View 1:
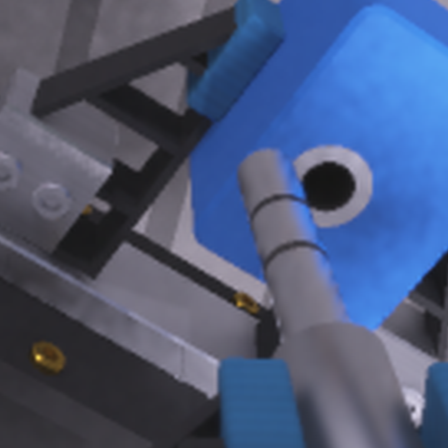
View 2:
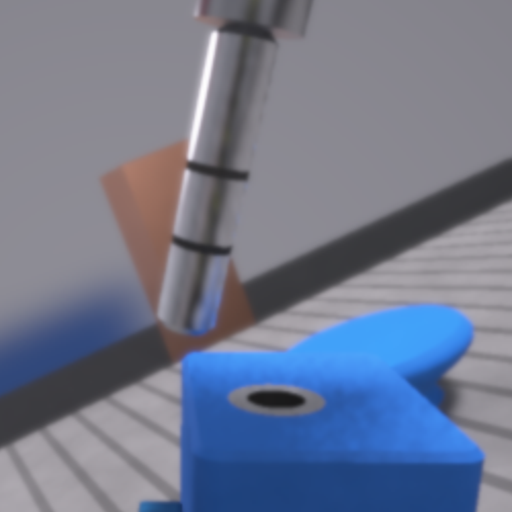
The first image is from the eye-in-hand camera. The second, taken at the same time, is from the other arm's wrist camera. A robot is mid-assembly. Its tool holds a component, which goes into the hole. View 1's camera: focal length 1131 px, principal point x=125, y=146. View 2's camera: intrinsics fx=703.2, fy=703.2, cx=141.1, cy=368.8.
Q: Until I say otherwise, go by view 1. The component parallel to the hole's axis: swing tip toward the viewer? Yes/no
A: no
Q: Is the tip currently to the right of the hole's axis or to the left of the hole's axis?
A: left
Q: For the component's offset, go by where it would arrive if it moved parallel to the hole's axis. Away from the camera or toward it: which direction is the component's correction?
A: Away from the camera.
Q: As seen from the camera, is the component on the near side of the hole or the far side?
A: near
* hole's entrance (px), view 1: x=327, y=186
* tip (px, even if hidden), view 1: x=264, y=168
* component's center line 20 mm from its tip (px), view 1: x=303, y=290
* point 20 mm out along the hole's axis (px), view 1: x=354, y=274
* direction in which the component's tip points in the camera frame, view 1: [-0.08, -0.56, 0.82]
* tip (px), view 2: x=183, y=328
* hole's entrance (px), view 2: x=276, y=399
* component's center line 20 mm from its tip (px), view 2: x=224, y=138
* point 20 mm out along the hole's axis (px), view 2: x=285, y=216
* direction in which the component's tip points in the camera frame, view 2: [-0.18, 0.91, 0.36]
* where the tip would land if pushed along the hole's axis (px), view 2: x=183, y=397
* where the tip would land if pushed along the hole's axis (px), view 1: x=258, y=138
